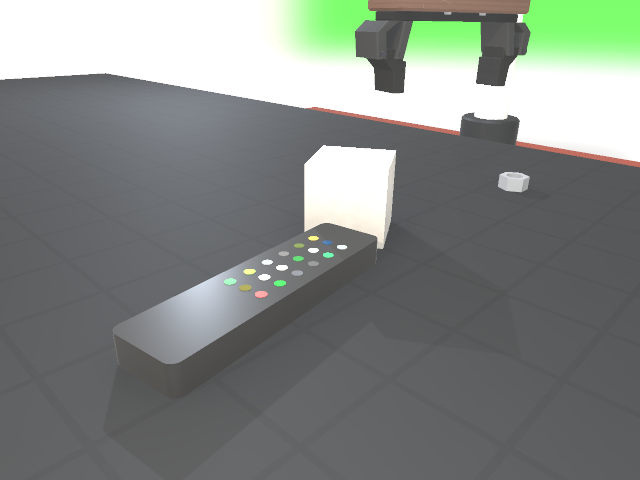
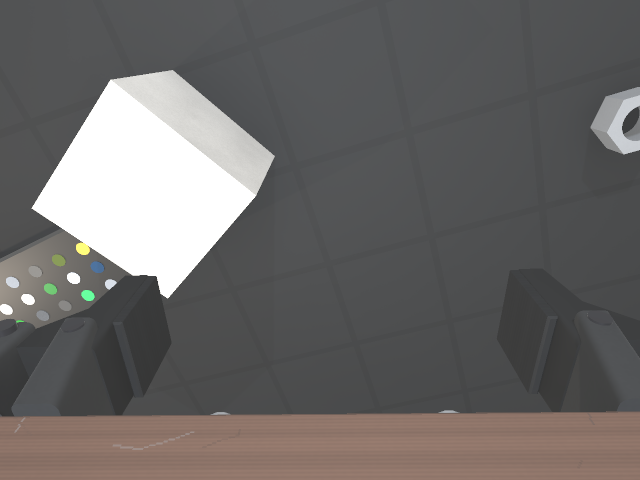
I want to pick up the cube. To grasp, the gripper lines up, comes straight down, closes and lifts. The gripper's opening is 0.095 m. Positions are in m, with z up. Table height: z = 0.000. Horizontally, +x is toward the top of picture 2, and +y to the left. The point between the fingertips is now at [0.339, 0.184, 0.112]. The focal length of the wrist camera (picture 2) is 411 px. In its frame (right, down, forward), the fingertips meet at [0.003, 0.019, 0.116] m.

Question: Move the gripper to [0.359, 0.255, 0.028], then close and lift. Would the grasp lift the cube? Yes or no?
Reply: Yes
